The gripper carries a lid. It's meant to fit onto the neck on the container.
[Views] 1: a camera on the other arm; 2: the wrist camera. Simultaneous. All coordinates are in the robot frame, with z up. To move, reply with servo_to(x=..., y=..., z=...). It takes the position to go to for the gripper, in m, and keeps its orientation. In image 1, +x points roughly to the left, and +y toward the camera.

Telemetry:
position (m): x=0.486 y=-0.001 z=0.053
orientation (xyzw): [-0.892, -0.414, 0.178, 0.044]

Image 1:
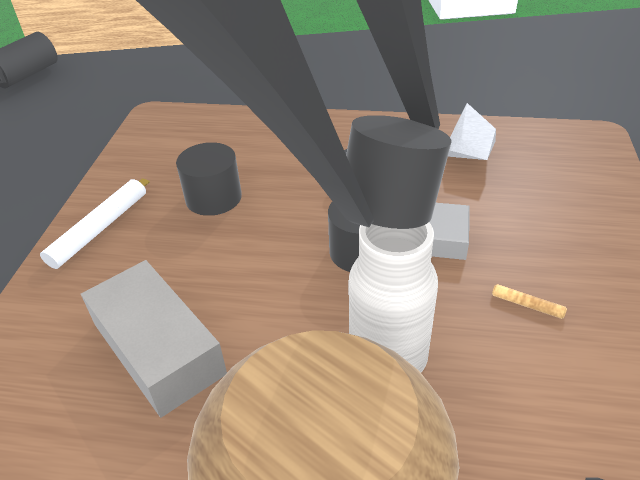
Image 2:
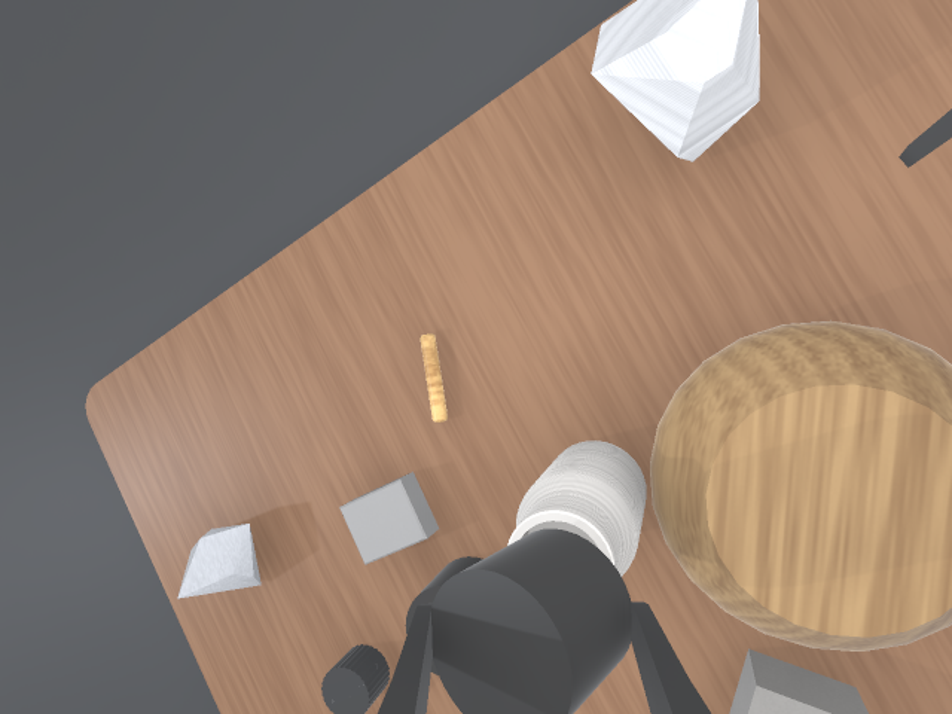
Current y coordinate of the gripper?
-0.001 m
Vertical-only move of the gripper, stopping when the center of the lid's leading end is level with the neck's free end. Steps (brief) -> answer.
Now at x=0.486 y=-0.001 z=0.053
Move by x=0.000 y=0.000 z=-0.010
x: 0.486 + 0.000 = 0.486
y: -0.001 + 0.000 = -0.001
z: 0.053 - 0.010 = 0.043
=> servo_to(x=0.486, y=-0.001, z=0.043)
